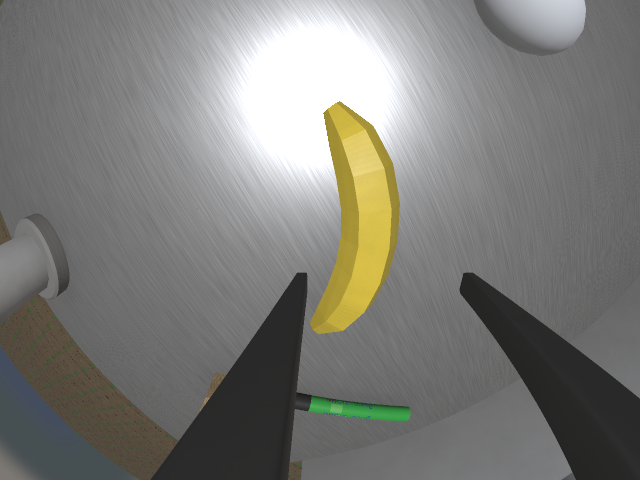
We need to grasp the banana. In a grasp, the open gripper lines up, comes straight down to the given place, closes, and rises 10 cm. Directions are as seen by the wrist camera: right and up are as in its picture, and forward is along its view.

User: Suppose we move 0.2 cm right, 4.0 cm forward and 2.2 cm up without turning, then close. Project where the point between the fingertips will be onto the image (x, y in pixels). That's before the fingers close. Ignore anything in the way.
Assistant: (376, 236)

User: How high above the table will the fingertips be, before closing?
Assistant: 0.8 cm

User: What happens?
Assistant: It's held firmly, and lifts cleanly.
